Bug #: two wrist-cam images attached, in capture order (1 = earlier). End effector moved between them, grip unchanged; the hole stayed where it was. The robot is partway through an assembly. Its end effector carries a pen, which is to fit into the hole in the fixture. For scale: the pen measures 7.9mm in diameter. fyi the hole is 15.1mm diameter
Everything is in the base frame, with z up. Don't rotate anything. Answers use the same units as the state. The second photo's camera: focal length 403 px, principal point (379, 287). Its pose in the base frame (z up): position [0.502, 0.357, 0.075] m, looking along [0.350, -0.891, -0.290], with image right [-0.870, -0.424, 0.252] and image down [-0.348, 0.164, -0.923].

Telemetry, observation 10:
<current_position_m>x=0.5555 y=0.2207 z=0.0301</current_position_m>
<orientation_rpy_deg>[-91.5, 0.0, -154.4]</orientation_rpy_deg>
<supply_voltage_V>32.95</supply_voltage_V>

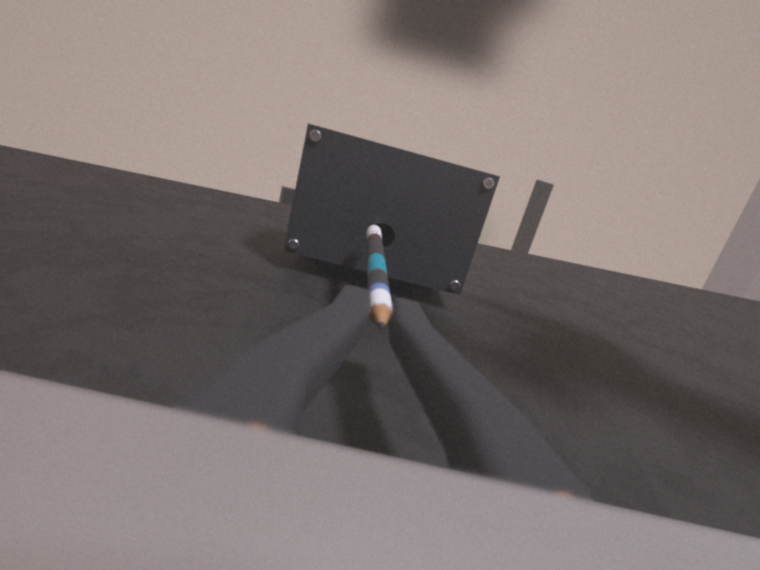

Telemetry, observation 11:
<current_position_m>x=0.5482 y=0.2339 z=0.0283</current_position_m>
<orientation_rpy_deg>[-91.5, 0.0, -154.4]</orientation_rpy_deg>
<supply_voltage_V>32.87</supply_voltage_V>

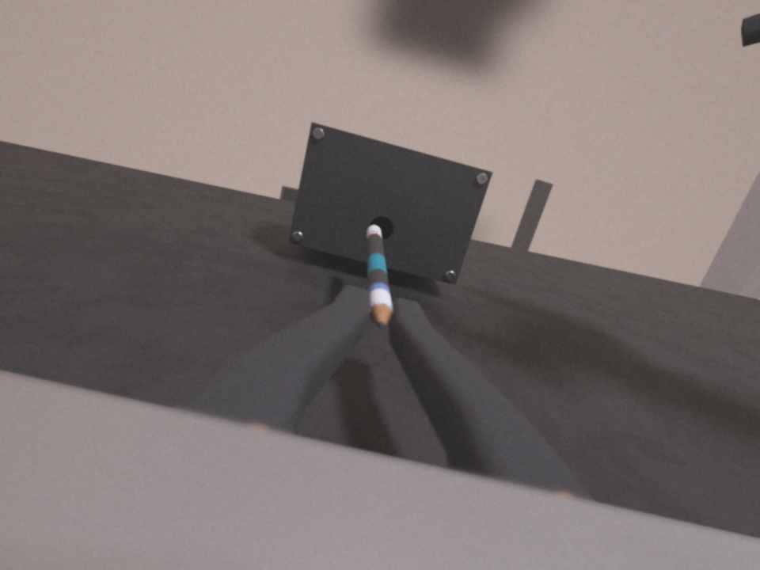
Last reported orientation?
[-91.5, 0.0, -154.4]
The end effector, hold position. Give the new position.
x=0.5482 y=0.2339 z=0.0283
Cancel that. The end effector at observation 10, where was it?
x=0.5555 y=0.2207 z=0.0301
